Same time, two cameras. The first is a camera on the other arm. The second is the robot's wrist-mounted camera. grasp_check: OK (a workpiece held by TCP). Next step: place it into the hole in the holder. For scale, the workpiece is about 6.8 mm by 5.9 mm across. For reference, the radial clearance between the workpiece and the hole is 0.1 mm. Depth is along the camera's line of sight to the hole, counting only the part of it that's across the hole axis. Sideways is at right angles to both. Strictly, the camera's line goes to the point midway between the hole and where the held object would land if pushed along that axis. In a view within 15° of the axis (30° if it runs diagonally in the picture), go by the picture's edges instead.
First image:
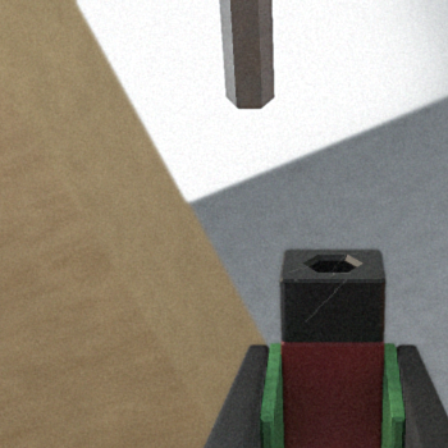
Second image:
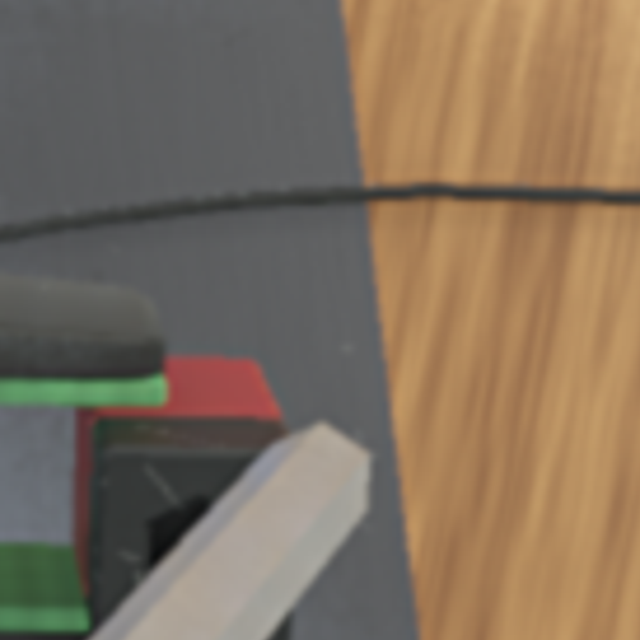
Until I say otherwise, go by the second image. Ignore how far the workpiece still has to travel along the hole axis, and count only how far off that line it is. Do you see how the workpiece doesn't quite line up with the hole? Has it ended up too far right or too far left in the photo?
It's ended up too far right.
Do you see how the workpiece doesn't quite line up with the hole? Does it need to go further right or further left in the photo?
It needs to go further left.
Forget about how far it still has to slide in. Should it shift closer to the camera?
No
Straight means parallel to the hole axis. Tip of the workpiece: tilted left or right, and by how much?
Right by 18.5°
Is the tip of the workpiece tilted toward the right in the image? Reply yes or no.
yes
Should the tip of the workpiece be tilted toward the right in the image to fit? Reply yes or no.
no
